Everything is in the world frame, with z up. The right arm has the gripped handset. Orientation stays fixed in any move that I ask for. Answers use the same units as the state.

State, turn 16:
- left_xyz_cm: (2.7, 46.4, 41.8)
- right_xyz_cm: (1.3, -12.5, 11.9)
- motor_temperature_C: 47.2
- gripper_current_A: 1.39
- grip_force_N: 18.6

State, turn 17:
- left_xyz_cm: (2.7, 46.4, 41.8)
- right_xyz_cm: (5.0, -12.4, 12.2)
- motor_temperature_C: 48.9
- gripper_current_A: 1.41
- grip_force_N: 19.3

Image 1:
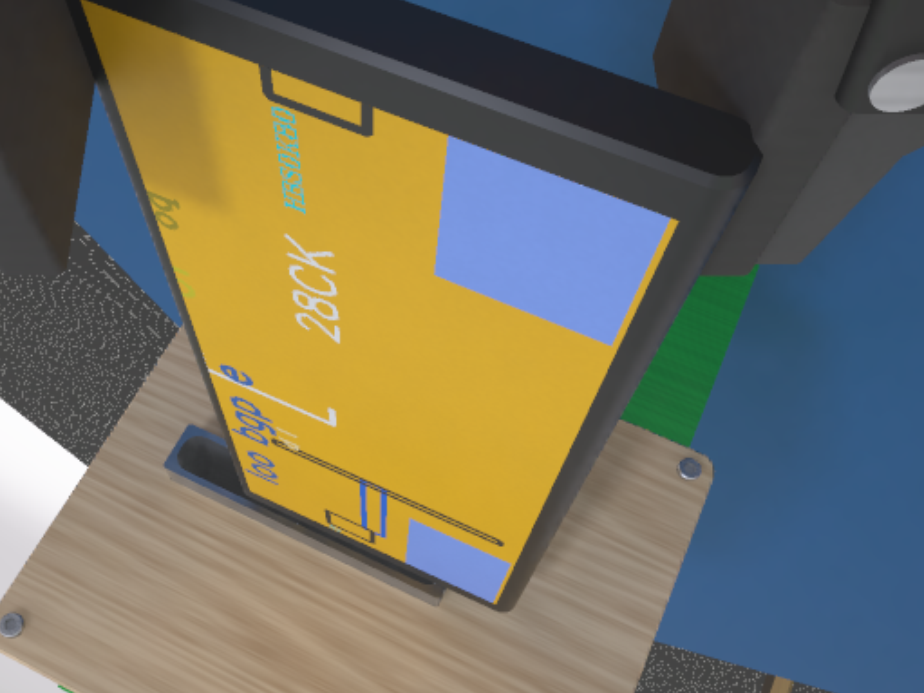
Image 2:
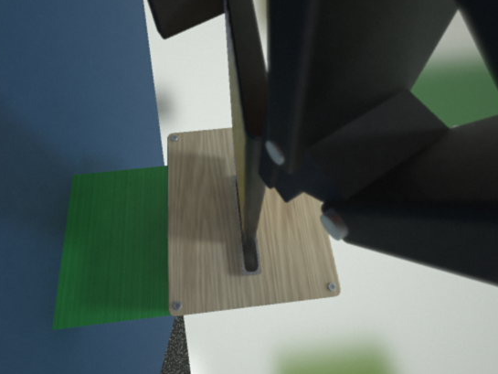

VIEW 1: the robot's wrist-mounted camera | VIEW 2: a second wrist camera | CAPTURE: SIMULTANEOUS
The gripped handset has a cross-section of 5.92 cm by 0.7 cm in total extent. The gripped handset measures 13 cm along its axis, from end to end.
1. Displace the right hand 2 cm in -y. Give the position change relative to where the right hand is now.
(0.0, -2.0, 0.0)
